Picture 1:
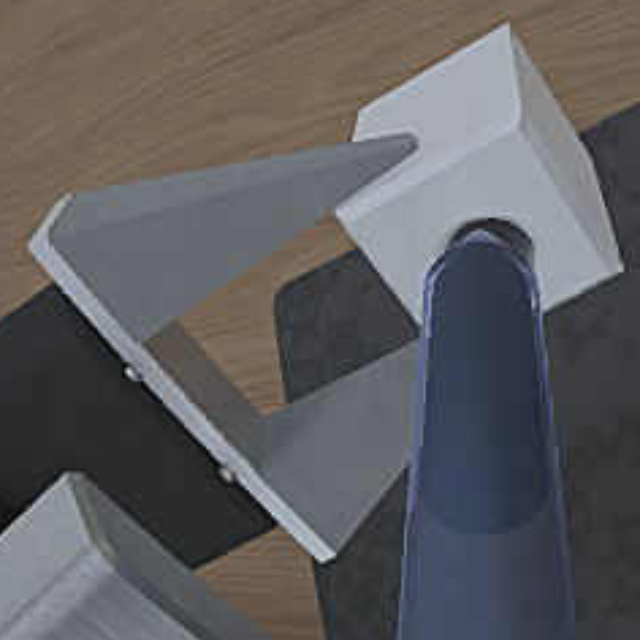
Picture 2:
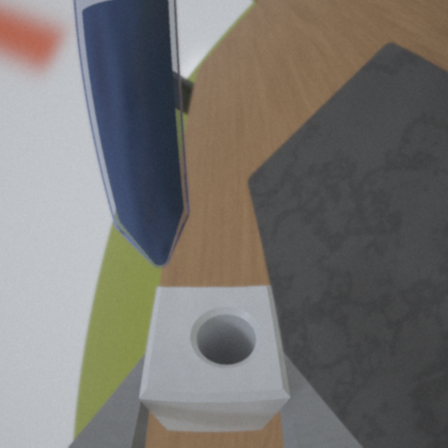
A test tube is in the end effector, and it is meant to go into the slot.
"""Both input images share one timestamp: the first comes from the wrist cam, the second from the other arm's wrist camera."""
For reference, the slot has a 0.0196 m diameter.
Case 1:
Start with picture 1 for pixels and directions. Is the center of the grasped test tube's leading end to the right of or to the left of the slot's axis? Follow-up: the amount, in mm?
Left, 1.7 mm
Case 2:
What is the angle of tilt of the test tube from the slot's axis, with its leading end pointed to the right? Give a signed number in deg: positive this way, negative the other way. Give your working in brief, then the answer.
Leading end at x=480, y=241
50 mm back along its center line: x=483, y=426
If it were straight, that would be at x=487, y=426
The difference has a component of 4.3 px to the left
At about 7.59 px/mm, that's 4.3 / 7.59 = 0.6 mm
Its tail end leans asin(0.6 / 50) = 1° that way, so its leading end points to the right
=> 1
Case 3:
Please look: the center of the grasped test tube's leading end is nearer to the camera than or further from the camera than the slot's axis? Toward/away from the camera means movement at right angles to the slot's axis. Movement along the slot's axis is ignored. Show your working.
Picture 1: leading end at x=480, y=241, slot at x=490, y=263
Picture 2: leading end at x=160, y=262, slot at x=226, y=335
Let g be the gap along the axis, d the offset away from picture 1's camera, and s the offset to the right in picture 1
s ≈ -1.7 mm
In picture 1 it looks -4.1 mm out along the axis: 0.51 g + 0.86 d + 0.01 s = -4.1
In picture 2 it looks 18.4 mm out along the axis: 0.49 g - 0.35 d + 0.8 s = 18.4
Solving: g = 25.9 mm, d = -20.1 mm
=> Nearer
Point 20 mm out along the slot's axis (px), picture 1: x=493, y=317
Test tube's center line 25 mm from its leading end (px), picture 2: x=145, y=181
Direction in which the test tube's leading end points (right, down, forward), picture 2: [0.03, 0.81, 0.59]
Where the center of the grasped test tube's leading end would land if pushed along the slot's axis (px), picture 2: x=171, y=315
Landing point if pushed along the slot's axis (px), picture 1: x=477, y=177
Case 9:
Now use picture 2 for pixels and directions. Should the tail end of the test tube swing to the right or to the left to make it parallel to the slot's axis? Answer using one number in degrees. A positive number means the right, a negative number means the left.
1
